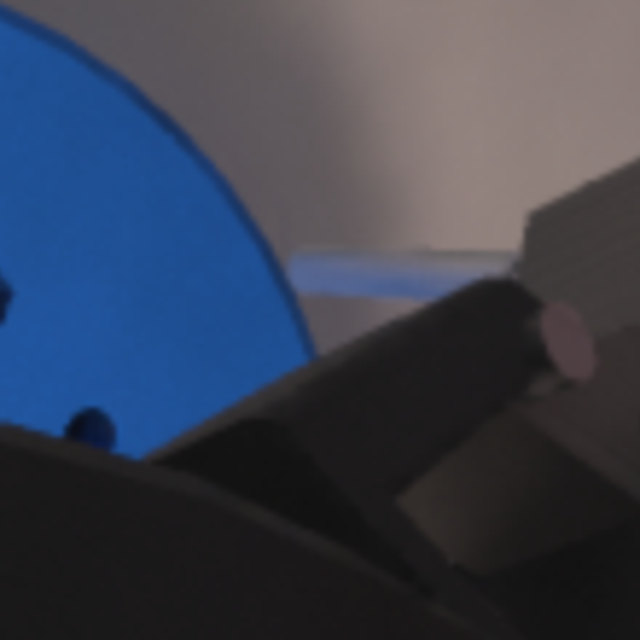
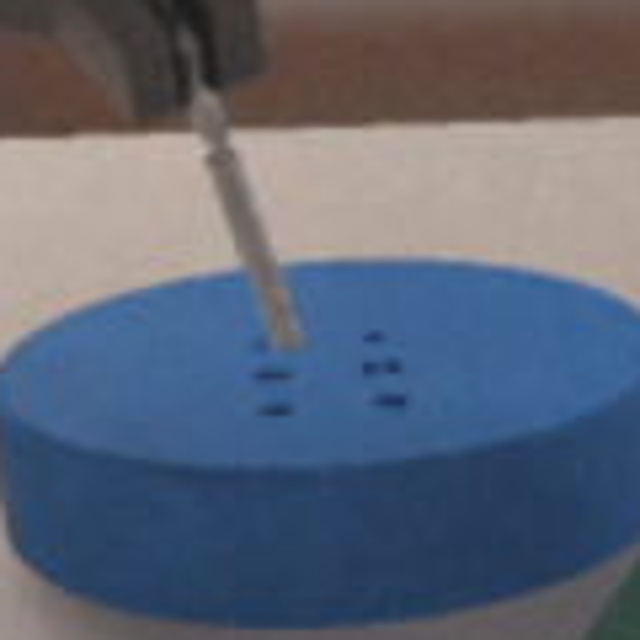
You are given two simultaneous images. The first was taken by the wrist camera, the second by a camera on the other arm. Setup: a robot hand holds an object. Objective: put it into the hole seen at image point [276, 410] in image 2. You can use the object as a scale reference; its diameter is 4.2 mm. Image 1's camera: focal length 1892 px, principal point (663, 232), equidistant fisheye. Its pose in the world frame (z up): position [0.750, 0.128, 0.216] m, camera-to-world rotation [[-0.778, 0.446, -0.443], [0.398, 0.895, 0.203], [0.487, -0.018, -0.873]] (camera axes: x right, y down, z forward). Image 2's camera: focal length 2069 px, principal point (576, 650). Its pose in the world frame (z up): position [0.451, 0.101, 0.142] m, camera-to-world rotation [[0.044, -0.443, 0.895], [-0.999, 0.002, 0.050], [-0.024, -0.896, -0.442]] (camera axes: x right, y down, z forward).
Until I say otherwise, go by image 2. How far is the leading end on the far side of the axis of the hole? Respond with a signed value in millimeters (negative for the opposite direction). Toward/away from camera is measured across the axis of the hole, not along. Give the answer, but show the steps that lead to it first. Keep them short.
Image 2: leading end at (287, 343), hole at (276, 410)
Image 1: leading end at (304, 269), hole at (92, 434)
Let g be the gap along the axis, d the offset away from image 2's camera, and s the offset to the right in image 2
s ≈ 2.3 mm
In image 2 it looks 8.3 mm out along the axis: 0.94 g + 0.33 d = 8.3
In image 1 it looks -19.9 mm across the axis (down is positive): 0.88 d - 0.48 s = -19.9
Solving: g = 16.3 mm, d = -21.4 mm
Answer: -21.4
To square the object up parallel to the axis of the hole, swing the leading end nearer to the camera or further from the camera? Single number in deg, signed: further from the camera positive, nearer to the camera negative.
-14
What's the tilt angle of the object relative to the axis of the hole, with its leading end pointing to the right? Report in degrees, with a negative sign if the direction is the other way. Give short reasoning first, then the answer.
Leading end at (287, 343)
30 mm back along its center line: (213, 135)
If it were straight, that would be at (266, 107)
The difference has a component of 55.2 px to the left
At about 8.39 px/mm, that's 55.2 / 8.39 = 6.6 mm
Its tail end leans asin(6.6 / 30) = 13° that way, so its leading end points to the right
Answer: +13
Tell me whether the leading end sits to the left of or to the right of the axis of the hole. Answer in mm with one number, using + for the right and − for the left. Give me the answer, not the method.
+2.3
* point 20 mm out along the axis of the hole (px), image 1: (142, 454)
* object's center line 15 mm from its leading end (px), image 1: (416, 274)
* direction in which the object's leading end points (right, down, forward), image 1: [-0.74, -0.02, 0.68]
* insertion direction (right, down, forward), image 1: [-0.49, 0.02, 0.87]
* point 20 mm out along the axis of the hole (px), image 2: (263, 271)
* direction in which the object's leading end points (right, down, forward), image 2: [0.20, 0.73, 0.65]
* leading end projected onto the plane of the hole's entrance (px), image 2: (298, 462)
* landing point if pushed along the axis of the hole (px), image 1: (250, 269)
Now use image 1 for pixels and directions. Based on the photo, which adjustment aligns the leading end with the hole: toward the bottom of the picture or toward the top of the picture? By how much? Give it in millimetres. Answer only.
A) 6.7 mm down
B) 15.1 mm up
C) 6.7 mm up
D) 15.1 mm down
D
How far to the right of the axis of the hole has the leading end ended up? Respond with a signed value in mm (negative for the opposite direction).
+15.4
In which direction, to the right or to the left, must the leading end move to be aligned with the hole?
left
